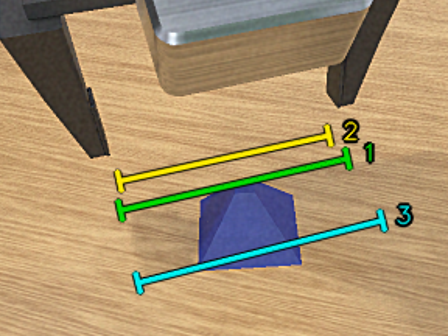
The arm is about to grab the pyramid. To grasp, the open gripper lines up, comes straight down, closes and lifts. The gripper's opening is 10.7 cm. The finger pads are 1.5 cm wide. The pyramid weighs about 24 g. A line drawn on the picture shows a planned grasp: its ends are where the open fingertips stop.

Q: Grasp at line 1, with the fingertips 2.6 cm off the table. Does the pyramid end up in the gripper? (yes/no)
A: no
